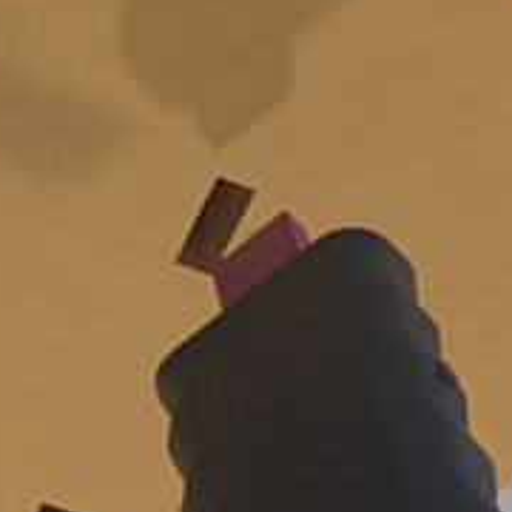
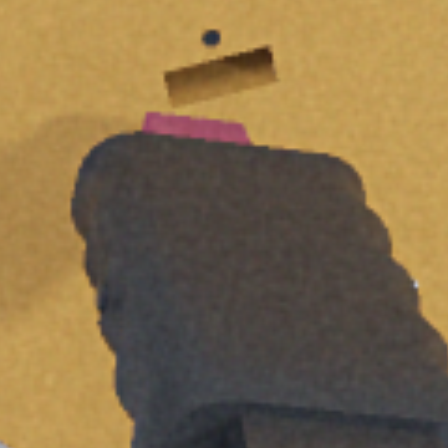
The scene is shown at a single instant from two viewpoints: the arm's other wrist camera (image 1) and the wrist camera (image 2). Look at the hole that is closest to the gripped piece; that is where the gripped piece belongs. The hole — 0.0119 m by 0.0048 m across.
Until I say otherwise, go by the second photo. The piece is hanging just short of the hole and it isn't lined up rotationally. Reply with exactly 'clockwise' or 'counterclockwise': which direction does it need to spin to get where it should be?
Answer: counterclockwise
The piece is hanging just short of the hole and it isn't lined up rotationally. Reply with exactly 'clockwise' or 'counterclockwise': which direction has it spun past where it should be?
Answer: clockwise
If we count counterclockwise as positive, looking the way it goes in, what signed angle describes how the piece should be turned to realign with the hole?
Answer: 25°
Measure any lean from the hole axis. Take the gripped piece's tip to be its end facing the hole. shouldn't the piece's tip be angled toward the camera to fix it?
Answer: yes
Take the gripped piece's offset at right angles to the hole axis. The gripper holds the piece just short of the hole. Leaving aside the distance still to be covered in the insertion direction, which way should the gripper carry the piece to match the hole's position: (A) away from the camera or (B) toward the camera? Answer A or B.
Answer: A
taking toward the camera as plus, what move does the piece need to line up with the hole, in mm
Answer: -2 mm
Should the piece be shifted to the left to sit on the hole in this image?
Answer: No
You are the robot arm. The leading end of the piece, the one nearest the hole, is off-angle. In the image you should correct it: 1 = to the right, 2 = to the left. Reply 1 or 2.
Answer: 1
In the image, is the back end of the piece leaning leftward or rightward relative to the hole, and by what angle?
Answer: Rightward, 2°
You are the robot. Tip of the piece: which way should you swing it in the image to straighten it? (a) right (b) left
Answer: a
